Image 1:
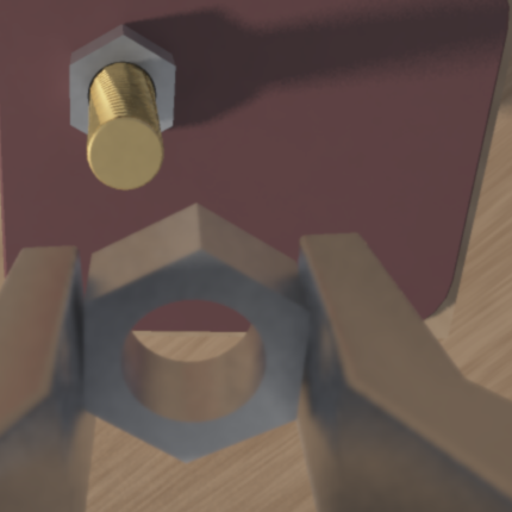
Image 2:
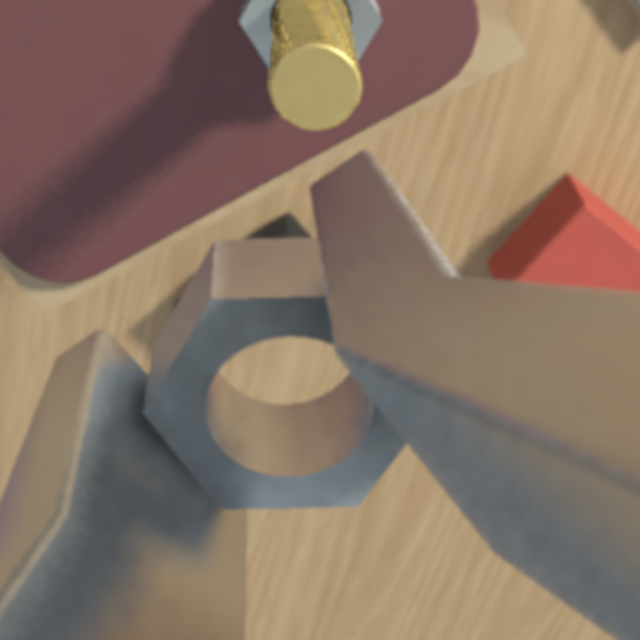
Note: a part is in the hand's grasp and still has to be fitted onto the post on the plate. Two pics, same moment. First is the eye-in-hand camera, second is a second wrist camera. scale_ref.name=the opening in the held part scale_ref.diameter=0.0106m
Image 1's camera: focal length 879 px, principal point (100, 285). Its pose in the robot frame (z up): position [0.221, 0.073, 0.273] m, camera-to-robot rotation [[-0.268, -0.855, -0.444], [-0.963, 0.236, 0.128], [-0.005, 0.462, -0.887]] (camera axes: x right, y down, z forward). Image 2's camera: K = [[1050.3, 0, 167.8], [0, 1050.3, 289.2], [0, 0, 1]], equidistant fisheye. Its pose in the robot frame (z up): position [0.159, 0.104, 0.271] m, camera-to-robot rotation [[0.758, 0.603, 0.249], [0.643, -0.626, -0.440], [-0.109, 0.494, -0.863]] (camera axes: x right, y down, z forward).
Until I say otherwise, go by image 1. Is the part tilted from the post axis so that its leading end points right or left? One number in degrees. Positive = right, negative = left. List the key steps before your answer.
Leading end at (189, 306)
10 mm back along its center line: (193, 374)
If it were straight, that would be at (201, 374)
The difference has a component of 8.2 px left
At about 14.04 px/mm, that's 8.2 / 14.04 = 0.6 mm
Its tail end leans asin(0.6 / 10) = 3° that way, so its leading end points right
So: +3
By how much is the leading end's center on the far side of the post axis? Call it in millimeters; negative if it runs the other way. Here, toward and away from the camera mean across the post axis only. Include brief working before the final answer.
Image 1: leading end at (189, 306), post at (125, 154)
Image 2: leading end at (285, 341), post at (315, 88)
Let g be the gap along the axis, d the offset away from image 1's camera, and s the offset to the right in image 1
s ≈ 4.5 mm
In image 1 it looks 12.6 mm out along the axis: 0.33 g + 0.94 d - 0.06 s = 12.6
In image 2 it looks 17.3 mm out along the axis: 0.32 g - 0.77 d + 0.55 s = 17.3
Solving: g = 43.0 mm, d = -1.4 mm
So: -1.4
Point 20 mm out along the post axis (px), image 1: (129, 217)
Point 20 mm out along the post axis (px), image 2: (319, 162)
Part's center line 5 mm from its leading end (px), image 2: (288, 379)
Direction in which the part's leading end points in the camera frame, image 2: [0.06, -0.46, 0.88]
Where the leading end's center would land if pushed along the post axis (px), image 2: (289, 122)
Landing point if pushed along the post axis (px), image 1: (160, 140)
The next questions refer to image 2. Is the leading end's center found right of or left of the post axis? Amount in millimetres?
Left, 2.8 mm
